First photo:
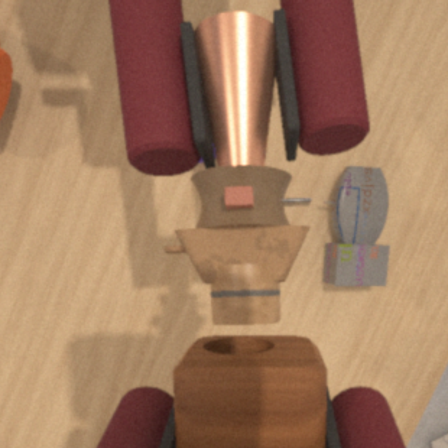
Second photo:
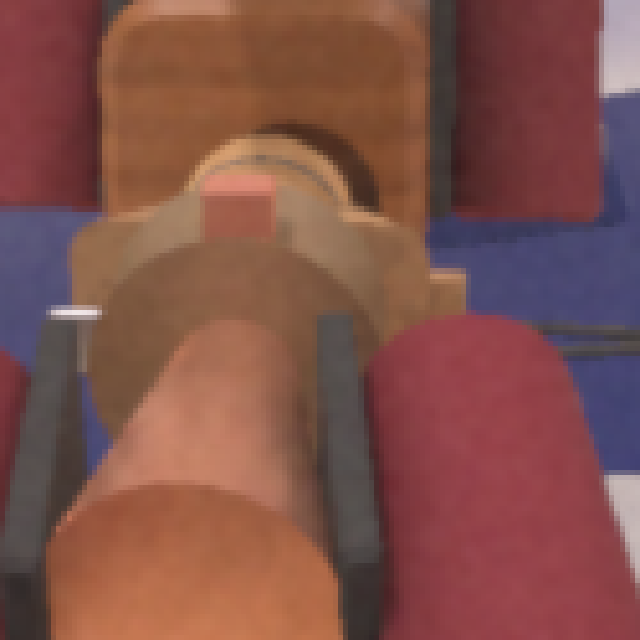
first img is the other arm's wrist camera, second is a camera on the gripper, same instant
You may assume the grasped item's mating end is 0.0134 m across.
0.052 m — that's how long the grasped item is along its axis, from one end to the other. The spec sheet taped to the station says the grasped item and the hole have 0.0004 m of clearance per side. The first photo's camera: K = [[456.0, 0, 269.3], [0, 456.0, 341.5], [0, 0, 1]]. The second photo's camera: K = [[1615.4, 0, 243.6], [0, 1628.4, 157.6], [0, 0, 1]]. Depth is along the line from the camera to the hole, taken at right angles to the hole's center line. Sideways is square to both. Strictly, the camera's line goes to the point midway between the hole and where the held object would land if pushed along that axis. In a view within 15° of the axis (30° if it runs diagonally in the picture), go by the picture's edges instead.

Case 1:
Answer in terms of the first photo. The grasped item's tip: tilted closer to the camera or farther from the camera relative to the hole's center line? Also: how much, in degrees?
closer, 8.1°

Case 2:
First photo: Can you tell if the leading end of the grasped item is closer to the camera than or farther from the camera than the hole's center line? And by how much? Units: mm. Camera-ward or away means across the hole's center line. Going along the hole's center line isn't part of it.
closer, 0.8 mm

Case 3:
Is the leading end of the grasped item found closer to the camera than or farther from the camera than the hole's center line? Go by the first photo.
closer

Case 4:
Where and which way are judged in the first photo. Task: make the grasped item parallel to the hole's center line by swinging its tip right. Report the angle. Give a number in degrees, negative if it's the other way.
-1.2

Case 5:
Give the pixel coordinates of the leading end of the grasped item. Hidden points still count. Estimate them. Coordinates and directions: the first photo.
[246, 323]

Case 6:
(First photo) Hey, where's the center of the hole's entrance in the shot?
[238, 345]

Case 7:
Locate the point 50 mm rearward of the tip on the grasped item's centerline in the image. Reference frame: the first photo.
[237, 51]

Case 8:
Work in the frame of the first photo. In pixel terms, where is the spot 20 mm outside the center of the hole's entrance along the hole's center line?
[237, 241]

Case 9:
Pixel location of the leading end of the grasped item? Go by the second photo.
[268, 212]

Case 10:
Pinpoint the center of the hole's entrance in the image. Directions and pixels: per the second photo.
[293, 207]

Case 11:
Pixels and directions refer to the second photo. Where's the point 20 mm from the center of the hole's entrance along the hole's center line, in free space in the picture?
[267, 278]

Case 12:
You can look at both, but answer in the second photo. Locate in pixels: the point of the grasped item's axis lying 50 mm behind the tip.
[191, 595]

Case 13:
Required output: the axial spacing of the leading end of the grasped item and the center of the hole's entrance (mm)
4.6 mm

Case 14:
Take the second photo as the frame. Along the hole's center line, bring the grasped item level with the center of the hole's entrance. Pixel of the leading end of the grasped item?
[274, 198]

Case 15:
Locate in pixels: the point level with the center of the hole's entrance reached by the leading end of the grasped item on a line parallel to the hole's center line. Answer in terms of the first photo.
[246, 346]

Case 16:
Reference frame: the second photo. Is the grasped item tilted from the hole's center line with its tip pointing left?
yes

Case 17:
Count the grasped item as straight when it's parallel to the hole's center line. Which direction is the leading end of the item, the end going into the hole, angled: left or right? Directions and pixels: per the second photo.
left

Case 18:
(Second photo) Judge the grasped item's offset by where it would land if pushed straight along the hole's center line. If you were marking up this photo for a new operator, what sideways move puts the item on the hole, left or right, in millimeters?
Right, 1.8 mm
